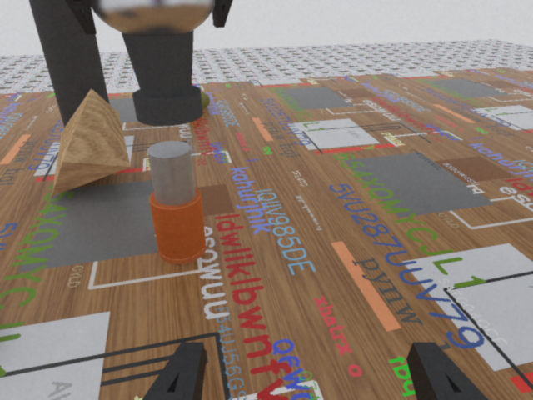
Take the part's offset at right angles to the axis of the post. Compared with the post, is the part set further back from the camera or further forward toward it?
Further forward

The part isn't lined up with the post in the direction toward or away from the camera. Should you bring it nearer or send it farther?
Farther

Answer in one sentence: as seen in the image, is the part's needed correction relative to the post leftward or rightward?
Its needed correction is leftward.

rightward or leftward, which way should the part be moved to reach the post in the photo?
leftward
